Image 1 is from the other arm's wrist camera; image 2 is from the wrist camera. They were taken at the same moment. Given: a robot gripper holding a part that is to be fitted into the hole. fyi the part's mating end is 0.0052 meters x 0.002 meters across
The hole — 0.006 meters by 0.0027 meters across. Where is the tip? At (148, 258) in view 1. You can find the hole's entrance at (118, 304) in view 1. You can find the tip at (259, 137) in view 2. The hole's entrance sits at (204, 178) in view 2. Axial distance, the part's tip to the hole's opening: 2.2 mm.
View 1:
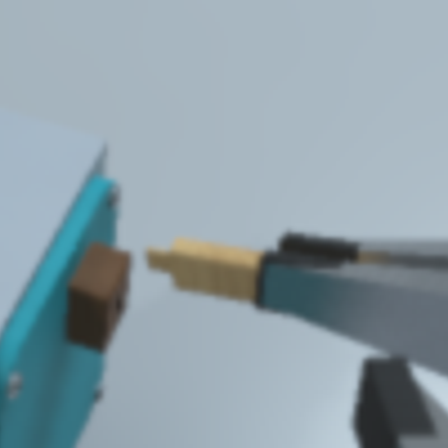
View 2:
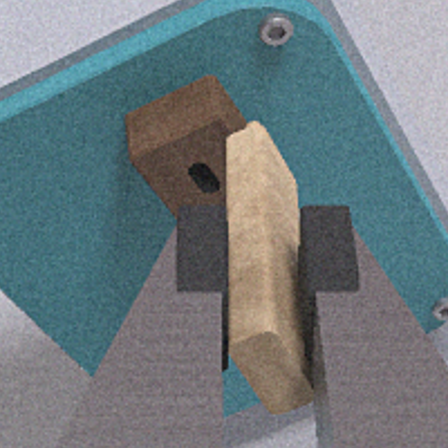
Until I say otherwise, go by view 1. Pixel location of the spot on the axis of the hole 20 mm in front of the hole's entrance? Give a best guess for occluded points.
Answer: (220, 337)
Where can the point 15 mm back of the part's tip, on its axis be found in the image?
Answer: (224, 272)
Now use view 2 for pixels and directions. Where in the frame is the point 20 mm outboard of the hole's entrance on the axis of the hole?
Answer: (227, 299)
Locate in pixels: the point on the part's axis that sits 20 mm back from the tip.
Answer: (265, 238)
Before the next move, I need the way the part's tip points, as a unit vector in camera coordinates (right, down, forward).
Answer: [-0.02, -0.58, 0.81]
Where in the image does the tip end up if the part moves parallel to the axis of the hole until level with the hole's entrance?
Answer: (257, 125)
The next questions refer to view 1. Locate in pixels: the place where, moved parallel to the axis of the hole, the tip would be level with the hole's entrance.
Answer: (137, 254)
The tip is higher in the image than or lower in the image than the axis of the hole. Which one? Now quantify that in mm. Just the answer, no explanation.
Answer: 9.9 mm higher
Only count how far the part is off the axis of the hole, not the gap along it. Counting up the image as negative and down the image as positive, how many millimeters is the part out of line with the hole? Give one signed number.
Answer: -9.9 mm
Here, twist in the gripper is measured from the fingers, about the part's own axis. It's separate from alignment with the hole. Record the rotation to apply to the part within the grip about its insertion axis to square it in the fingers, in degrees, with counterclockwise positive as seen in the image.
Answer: -27°
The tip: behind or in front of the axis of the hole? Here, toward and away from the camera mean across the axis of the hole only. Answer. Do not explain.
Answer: Behind
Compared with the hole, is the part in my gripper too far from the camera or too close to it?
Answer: It's too far from the camera.
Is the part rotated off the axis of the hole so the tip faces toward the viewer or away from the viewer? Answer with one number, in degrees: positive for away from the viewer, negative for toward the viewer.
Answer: 11
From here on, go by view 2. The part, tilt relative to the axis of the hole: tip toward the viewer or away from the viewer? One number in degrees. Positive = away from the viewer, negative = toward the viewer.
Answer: 11
